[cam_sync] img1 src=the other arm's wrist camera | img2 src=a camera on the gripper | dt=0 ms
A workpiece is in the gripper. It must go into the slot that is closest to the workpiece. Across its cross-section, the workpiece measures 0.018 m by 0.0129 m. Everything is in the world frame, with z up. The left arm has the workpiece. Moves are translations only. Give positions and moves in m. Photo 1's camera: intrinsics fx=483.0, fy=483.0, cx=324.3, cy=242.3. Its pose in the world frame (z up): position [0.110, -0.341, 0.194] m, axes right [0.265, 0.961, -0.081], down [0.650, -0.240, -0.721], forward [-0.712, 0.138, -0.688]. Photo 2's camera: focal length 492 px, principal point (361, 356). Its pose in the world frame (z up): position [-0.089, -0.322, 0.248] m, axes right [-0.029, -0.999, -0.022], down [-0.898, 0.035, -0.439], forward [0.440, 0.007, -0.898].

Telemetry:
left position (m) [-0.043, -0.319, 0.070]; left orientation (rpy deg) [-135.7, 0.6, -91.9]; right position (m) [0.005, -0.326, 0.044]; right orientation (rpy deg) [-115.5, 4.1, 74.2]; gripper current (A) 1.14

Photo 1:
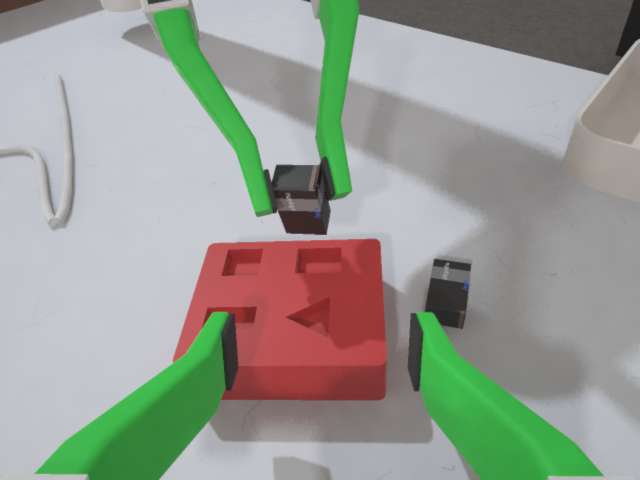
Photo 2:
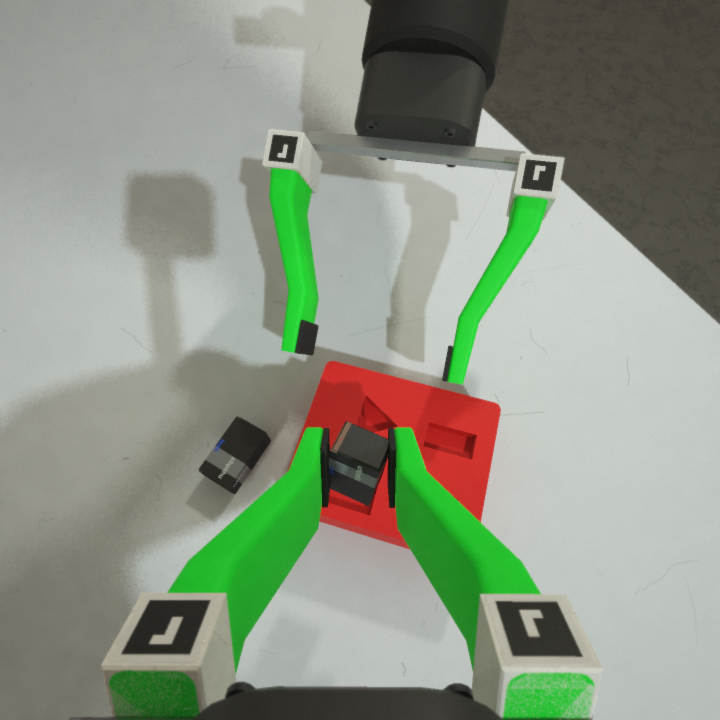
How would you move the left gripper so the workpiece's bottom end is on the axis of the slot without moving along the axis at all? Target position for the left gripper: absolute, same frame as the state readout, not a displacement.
[-0.041, -0.317, 0.070]

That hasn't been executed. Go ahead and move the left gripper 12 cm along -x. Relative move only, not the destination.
[-0.120, 0.000, 0.000]
